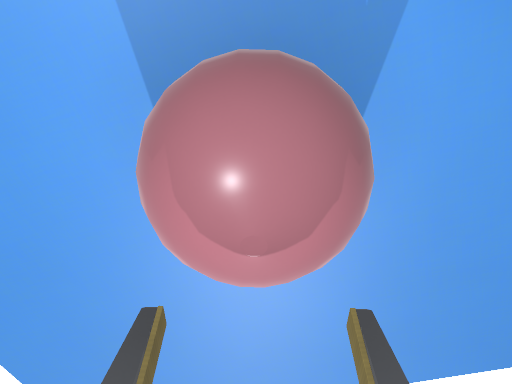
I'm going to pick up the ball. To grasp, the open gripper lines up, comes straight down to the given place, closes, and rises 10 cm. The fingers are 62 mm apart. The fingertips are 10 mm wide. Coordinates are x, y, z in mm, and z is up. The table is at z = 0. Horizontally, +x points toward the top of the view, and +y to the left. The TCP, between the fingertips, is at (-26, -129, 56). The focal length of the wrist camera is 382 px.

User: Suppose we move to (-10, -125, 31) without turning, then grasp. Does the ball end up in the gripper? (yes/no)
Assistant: no

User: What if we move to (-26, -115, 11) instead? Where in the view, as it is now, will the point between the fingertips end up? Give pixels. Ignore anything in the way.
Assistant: (224, 230)

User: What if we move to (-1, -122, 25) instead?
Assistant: (237, 203)
